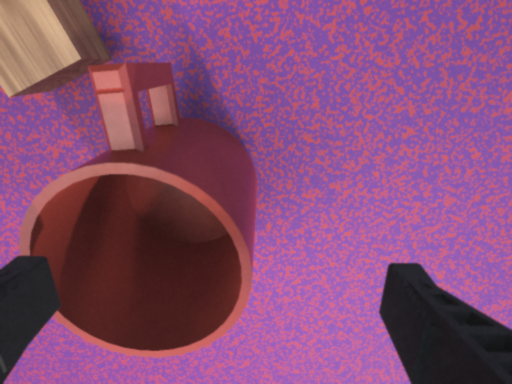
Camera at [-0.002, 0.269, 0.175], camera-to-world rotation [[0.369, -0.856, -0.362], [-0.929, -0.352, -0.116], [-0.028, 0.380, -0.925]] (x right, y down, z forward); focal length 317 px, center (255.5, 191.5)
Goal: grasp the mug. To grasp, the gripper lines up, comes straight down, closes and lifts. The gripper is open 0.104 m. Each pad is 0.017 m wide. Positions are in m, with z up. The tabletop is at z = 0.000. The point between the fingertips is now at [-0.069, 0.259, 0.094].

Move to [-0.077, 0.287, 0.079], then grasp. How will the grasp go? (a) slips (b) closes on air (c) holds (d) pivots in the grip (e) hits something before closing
c
